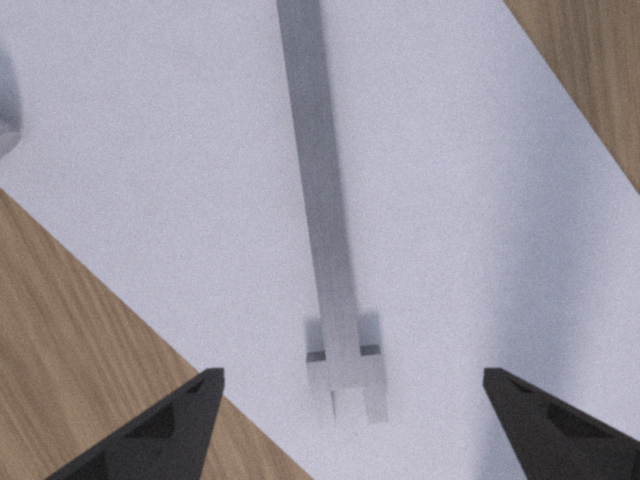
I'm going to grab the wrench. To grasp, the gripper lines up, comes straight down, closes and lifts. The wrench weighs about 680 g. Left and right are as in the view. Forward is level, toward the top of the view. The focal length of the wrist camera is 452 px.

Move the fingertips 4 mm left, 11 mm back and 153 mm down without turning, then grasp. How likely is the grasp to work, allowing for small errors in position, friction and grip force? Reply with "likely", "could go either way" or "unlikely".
likely

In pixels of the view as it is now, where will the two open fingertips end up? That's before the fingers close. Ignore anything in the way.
[269, 252] and [385, 253]

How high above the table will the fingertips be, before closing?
10 mm

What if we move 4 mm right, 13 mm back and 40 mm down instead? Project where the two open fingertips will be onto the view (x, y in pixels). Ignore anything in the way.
[260, 347] and [452, 347]

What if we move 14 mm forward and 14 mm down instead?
[231, 305] and [470, 305]

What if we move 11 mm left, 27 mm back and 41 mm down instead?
[221, 379] and [408, 379]

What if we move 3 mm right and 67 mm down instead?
[263, 287] and [432, 287]

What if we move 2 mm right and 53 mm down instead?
[256, 300] and [439, 300]

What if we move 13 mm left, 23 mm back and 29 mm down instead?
[205, 388] and [408, 388]
